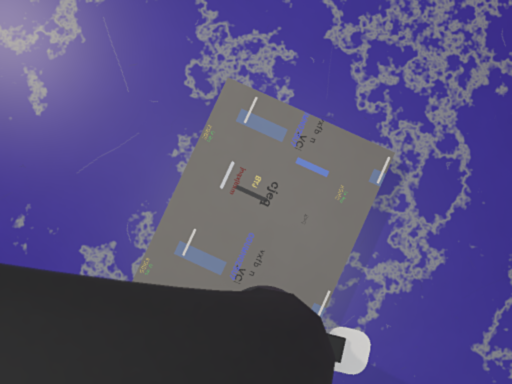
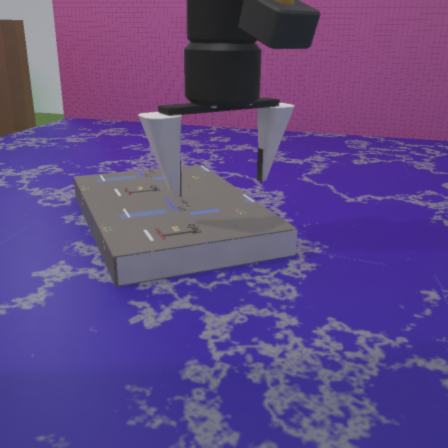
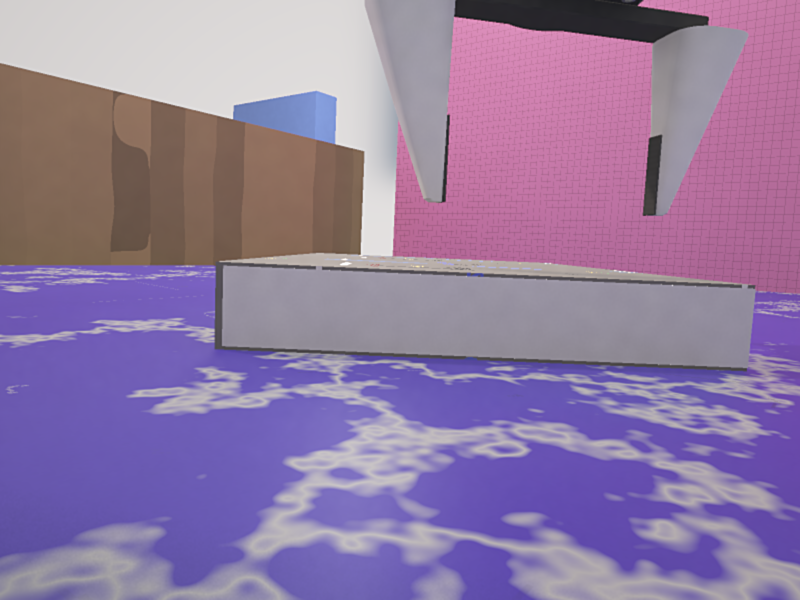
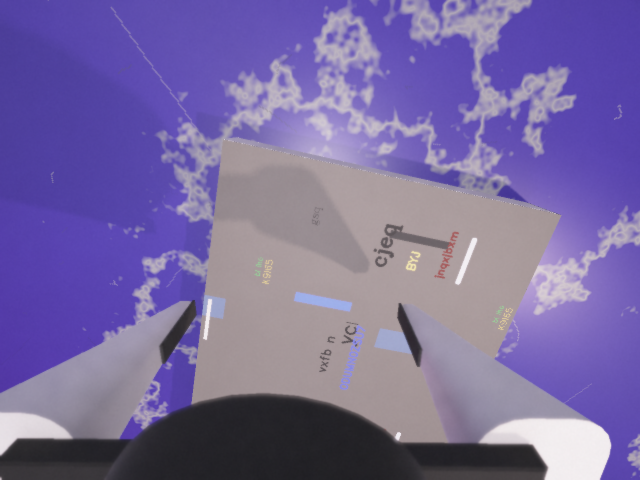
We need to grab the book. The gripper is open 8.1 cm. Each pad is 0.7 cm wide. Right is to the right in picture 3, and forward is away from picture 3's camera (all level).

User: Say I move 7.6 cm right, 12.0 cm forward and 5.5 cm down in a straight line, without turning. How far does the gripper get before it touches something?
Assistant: About 6.3 cm
